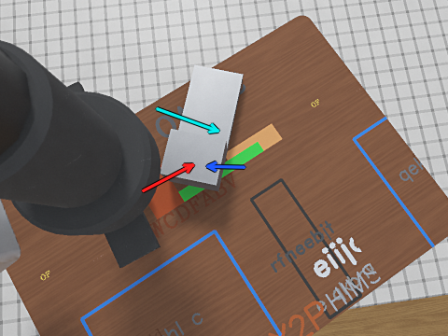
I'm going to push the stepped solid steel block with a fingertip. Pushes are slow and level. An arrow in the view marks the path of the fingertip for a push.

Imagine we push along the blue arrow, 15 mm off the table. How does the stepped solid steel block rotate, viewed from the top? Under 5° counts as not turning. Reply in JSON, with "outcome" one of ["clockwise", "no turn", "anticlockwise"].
{"outcome": "clockwise"}
